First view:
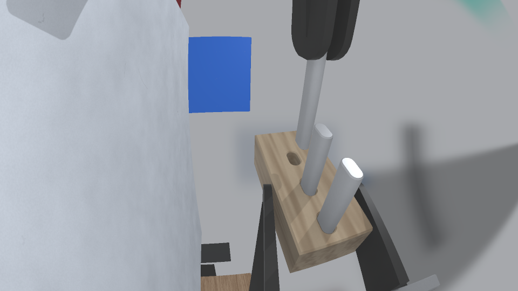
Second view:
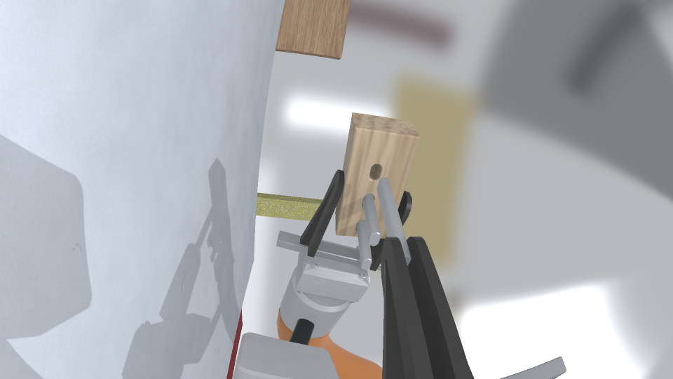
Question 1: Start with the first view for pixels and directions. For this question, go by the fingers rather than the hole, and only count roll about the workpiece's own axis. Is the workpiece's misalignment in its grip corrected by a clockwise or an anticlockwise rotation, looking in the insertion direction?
Anticlockwise
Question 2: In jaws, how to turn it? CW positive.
-7°
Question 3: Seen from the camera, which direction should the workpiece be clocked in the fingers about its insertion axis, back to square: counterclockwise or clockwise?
counterclockwise
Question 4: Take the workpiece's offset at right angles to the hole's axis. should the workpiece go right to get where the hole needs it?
no
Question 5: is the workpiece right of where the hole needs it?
yes
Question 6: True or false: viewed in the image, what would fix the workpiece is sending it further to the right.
False
